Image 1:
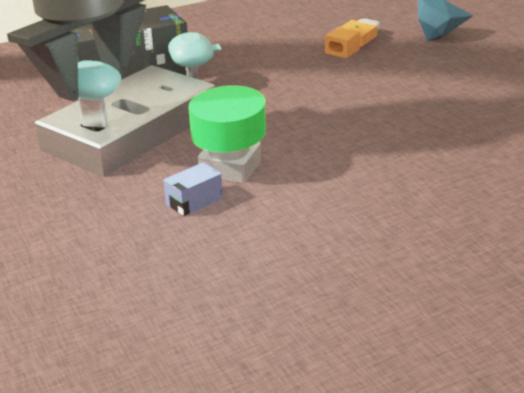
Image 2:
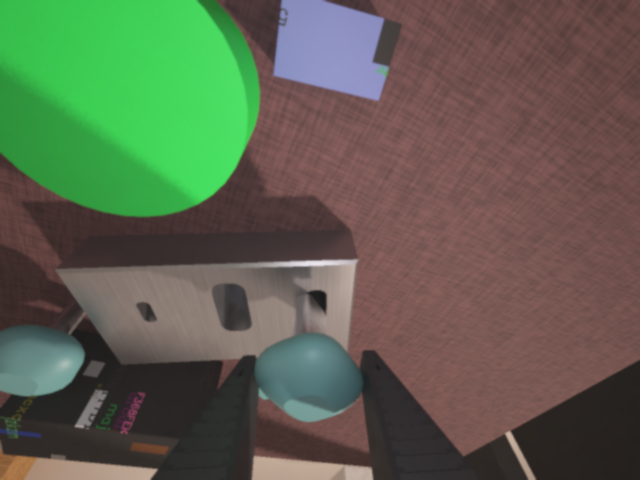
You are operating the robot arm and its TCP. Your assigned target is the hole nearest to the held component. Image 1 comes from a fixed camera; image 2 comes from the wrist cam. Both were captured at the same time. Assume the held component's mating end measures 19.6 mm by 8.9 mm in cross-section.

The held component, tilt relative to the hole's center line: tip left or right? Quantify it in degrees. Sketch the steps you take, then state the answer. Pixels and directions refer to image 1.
Tip at (94, 124)
30 mm back along its center line: (91, 87)
If it were straight, that would be at (89, 87)
The difference has a component of 1.5 px right
At about 1.4 px/mm, that's 1.5 / 1.4 = 1.1 mm
Its rear end leans asin(1.1 / 30) = 2° that way, so its tip points left
=> left, 2 deg
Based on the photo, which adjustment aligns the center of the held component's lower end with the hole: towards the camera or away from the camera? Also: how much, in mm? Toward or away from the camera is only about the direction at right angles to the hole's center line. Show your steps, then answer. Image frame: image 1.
Image 1: tip at (94, 124), hole at (92, 126)
Image 2: tip at (310, 307), hole at (316, 305)
Let g be the gap along the axis, d the offset away from image 1's camera, and s the offset to the right in image 1
s ≈ 2.0 mm
In image 1 it looks 1.5 mm out along the axis: 0.89 g + 0.45 d = 1.5
In image 2 it looks -2.8 mm across the axis (right is positive): -0.67 d - 0.74 s = -2.8
Solving: g = 0.7 mm, d = 2.0 mm
=> towards, 2.0 mm
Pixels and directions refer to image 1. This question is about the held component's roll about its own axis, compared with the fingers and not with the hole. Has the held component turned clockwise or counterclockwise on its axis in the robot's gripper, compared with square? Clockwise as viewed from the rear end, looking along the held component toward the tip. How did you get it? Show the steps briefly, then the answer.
Across its tip, its midline runs from (82, 123) to (107, 125)
Square in the fingers, that would run from (86, 120) to (103, 127)
So it's rolled about 28° counterclockwise
=> counterclockwise
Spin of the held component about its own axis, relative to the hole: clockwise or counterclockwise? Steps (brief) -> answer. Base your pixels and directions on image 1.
Across its tip, its midline runs from (82, 123) to (107, 125)
Matched to the hole, that would run from (86, 120) to (103, 127)
So it's rolled about 28° counterclockwise
=> counterclockwise
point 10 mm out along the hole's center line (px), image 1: (90, 114)
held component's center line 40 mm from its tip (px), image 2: (310, 389)
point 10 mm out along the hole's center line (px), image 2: (317, 322)
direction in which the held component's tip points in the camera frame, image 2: [-0.03, -0.57, 0.82]
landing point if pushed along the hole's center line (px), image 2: (310, 306)
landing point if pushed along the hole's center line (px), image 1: (95, 125)
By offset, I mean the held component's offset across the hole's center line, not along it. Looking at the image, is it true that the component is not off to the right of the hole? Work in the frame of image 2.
Yes
